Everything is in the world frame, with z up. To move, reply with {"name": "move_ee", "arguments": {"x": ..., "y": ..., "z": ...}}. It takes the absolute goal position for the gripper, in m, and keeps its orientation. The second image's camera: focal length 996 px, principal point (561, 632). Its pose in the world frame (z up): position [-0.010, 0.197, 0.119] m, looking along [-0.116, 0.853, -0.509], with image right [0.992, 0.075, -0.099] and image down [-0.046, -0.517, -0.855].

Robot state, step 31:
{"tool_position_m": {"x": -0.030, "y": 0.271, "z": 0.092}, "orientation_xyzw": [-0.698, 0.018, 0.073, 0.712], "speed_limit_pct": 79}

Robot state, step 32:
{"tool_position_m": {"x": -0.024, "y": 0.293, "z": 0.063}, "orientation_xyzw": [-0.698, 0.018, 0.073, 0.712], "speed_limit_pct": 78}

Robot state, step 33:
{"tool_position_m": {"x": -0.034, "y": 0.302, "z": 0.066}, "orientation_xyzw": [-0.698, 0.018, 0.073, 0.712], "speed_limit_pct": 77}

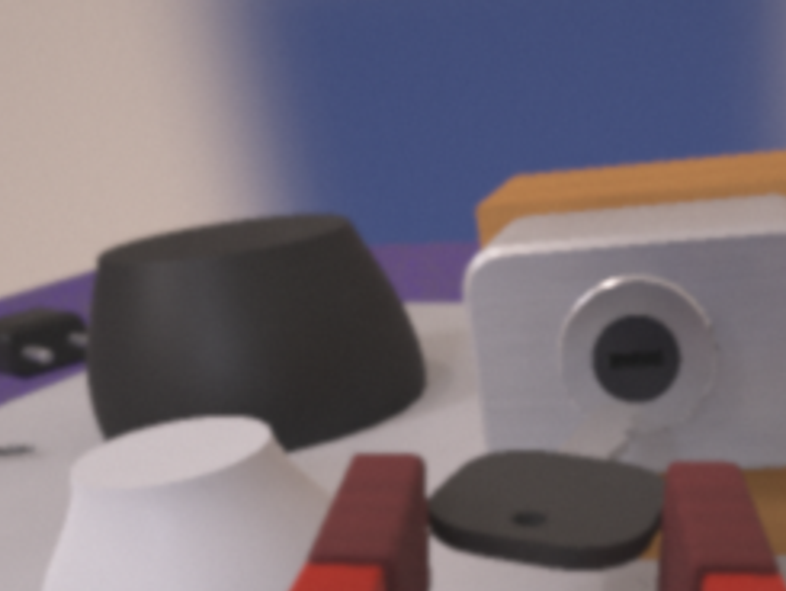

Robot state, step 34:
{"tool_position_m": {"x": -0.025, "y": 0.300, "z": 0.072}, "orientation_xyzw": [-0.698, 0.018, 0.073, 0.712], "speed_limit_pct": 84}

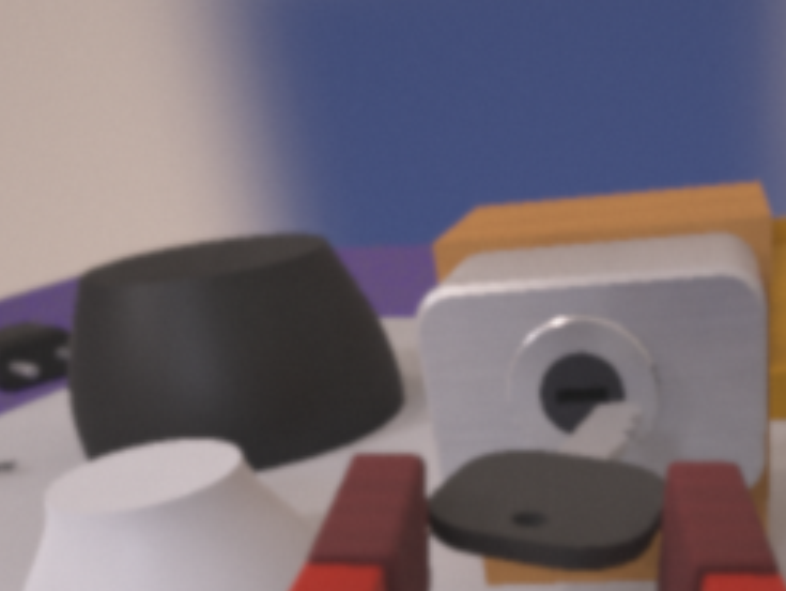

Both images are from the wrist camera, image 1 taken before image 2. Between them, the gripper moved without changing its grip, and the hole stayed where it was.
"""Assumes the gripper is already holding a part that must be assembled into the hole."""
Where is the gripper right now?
{"x": -0.025, "y": 0.300, "z": 0.072}
